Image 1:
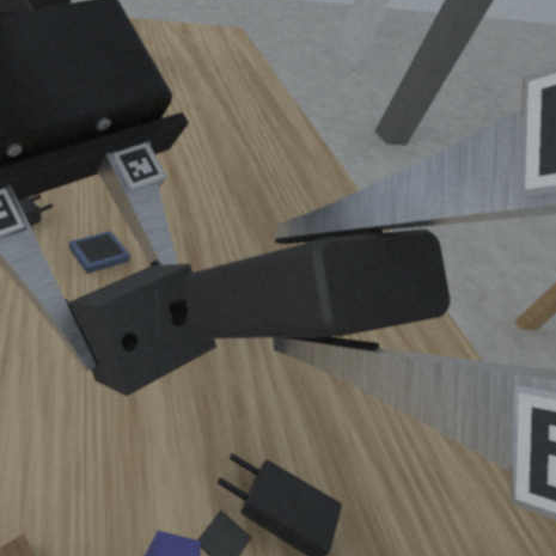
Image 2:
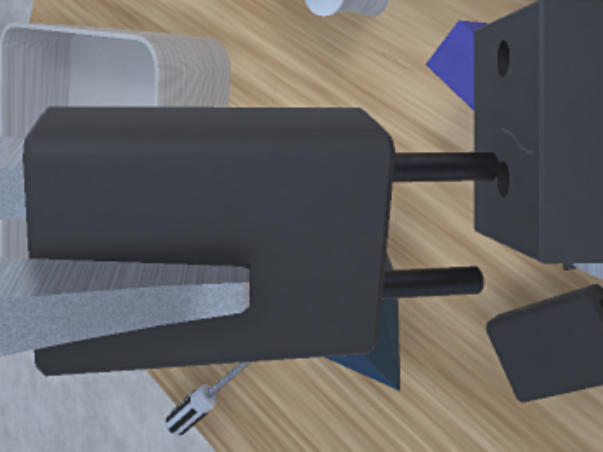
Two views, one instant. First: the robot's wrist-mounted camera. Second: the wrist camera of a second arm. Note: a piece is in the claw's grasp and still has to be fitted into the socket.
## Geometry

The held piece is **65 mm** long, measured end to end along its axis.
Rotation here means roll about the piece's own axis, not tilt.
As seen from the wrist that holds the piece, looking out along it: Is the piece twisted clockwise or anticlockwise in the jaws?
anticlockwise
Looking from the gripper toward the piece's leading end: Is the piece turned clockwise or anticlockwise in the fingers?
anticlockwise
